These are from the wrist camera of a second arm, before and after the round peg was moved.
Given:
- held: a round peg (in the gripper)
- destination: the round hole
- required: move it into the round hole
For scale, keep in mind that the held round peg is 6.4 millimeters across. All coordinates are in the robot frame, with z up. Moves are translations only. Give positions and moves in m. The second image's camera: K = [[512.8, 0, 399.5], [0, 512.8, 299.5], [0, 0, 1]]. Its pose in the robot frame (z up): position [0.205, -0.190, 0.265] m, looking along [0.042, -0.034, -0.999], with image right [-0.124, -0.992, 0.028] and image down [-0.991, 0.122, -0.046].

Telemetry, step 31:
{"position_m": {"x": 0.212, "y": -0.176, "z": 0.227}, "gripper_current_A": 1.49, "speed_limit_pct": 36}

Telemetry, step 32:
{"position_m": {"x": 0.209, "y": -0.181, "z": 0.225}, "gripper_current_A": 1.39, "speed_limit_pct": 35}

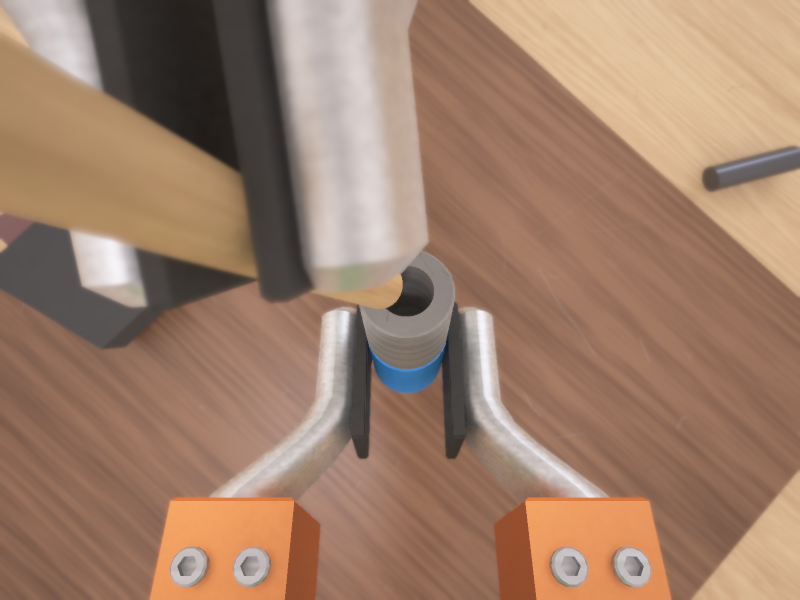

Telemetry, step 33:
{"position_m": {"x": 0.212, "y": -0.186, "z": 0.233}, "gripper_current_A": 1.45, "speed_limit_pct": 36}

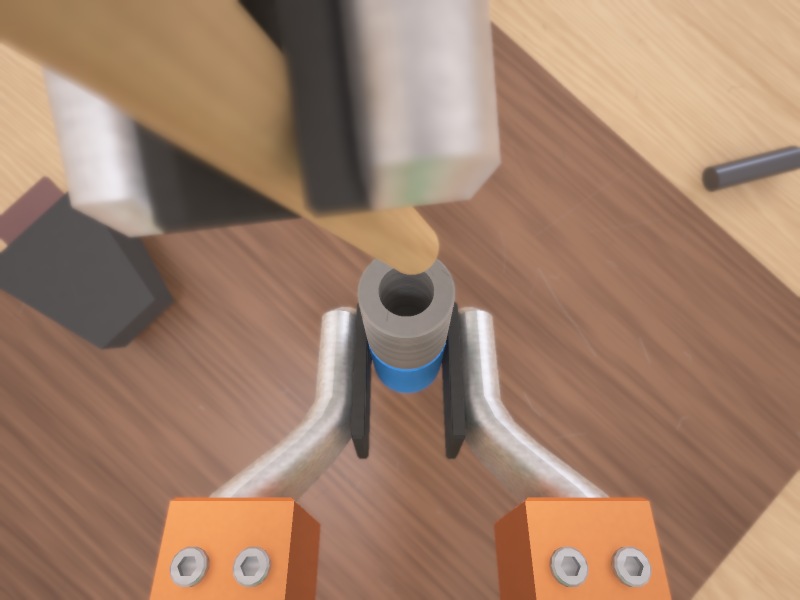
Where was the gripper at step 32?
{"x": 0.209, "y": -0.181, "z": 0.225}
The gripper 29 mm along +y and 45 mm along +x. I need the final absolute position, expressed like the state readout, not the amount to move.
{"x": 0.257, "y": -0.157, "z": 0.233}
